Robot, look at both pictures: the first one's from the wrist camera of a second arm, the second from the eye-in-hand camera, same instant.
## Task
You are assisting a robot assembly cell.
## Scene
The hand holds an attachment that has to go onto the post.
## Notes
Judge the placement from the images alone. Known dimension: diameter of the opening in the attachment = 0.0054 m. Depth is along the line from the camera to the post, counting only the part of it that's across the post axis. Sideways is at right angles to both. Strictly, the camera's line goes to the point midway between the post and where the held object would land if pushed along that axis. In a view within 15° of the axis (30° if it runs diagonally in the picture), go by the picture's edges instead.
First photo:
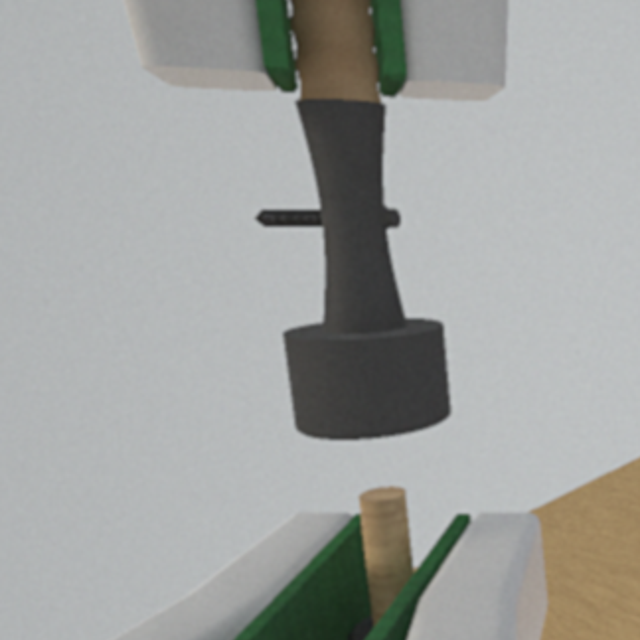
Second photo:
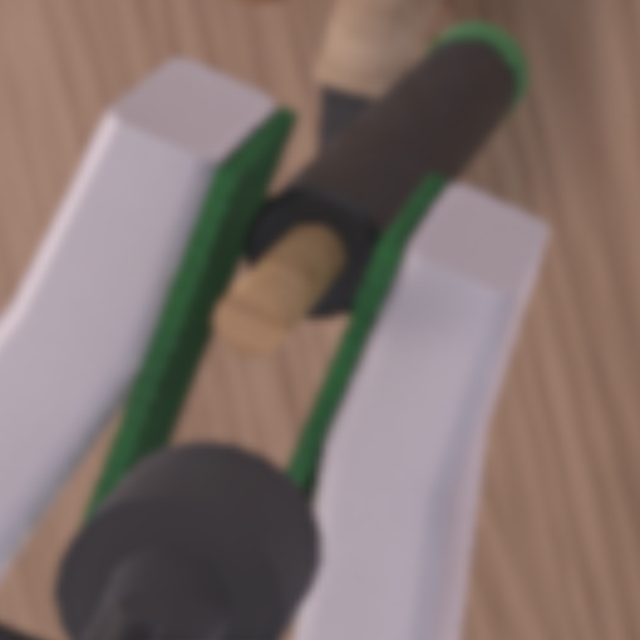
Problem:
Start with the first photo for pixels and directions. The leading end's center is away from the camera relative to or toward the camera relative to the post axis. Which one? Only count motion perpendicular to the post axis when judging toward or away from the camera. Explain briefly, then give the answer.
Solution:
The first photo: leading end at (376, 420), post at (382, 493)
The second photo: leading end at (216, 539), post at (250, 324)
Let g be the gap along the axis, d the offset away from the first photo's camera, and s the offset to the right in the first photo
s ≈ 0.2 mm
In the first photo it looks 7.4 mm out along the axis: 0.95 g + 0.32 d = 7.4
In the second photo it looks 12.2 mm out along the axis: 0.42 g - 0.66 d - 0.62 s = 12.2
Solving: g = 11.6 mm, d = -11.3 mm
Final answer: toward
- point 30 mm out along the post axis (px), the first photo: (353, 230)
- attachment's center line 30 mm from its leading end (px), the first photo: (342, 108)
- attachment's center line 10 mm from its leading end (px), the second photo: (167, 606)
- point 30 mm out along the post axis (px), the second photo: (97, 492)
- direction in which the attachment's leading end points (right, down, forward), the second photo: [0.01, -0.28, 0.96]
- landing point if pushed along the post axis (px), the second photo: (264, 472)
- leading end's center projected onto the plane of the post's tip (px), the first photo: (387, 527)
